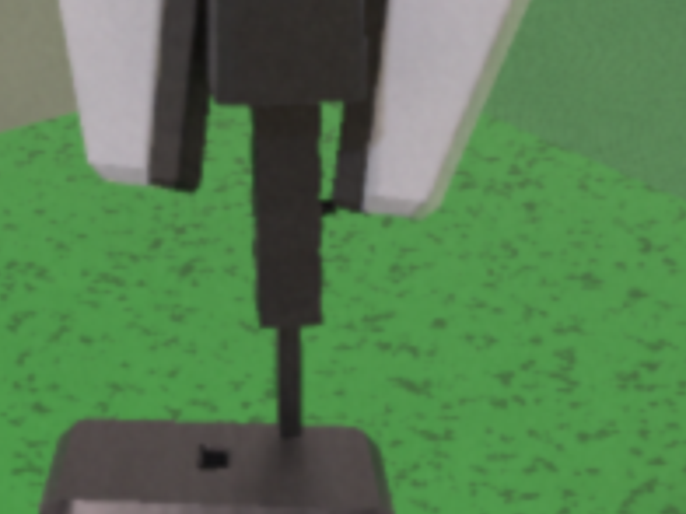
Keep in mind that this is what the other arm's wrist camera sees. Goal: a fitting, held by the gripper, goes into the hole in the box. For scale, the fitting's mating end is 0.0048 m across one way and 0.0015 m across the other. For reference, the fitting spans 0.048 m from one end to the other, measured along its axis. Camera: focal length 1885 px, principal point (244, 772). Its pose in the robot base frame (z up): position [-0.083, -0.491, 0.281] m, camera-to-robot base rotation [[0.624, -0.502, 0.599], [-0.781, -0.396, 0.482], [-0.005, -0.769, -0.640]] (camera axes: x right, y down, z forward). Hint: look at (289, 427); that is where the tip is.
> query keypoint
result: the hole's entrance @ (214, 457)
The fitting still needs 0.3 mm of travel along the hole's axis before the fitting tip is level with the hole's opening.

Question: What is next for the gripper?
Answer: Swing the fitting's tail end 3.3 degrees right and 3.0 degrees farther from the camera, pivoting on its tip. Turn it 2.9 degrees clockwise, as seen from its tail end. Move the fitting 5 mm left and 6 mm closer to the camera. Then push it straight in.

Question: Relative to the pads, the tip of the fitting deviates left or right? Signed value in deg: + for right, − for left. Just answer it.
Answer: 4.9

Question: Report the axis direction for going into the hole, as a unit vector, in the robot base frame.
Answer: [-0.20, -0.11, -0.97]

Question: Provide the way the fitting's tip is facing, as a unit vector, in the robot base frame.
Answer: [-0.12, -0.12, -0.98]

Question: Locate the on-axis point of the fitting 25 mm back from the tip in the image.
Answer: (283, 31)

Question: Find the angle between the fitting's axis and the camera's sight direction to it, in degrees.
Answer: 70.5 degrees

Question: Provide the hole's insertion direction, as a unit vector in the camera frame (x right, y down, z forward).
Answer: [-0.03, 0.89, 0.45]

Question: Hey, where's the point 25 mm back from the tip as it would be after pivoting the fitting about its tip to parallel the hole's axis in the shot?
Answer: (307, 28)

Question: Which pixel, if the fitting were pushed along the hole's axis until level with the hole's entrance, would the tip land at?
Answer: (289, 431)
